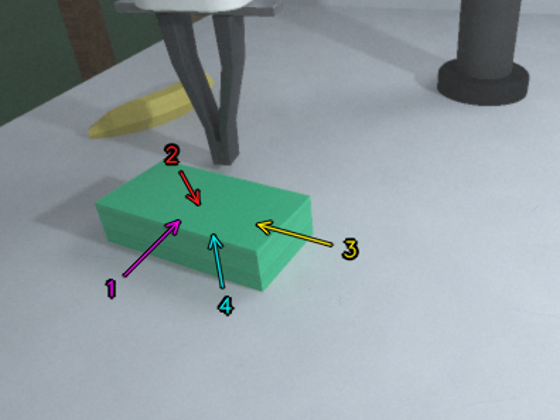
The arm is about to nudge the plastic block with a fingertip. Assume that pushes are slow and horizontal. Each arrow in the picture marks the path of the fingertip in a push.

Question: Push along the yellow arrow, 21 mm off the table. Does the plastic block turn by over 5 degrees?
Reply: No
